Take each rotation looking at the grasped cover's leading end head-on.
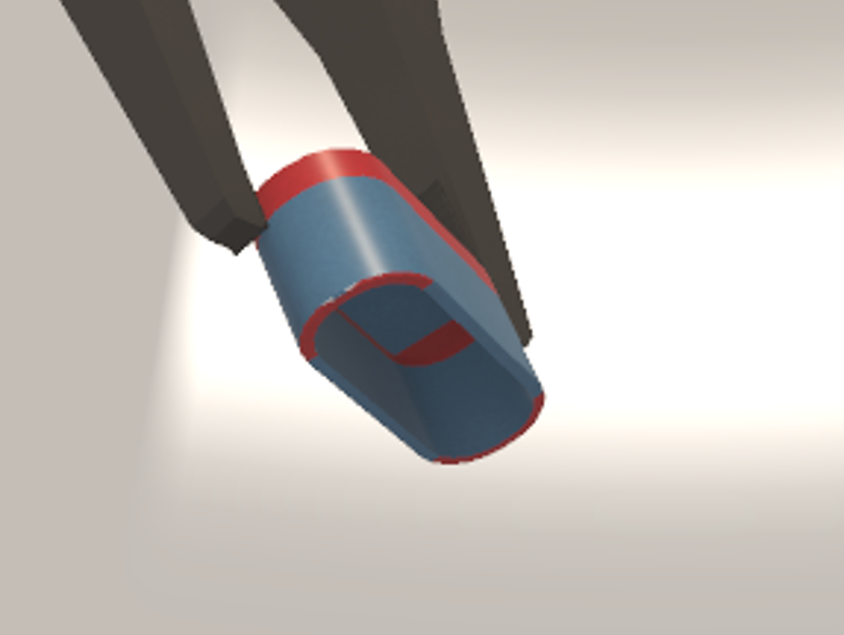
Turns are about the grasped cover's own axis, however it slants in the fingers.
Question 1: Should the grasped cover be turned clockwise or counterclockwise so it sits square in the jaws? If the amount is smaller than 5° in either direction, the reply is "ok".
Counterclockwise
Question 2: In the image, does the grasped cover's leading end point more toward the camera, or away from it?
Toward
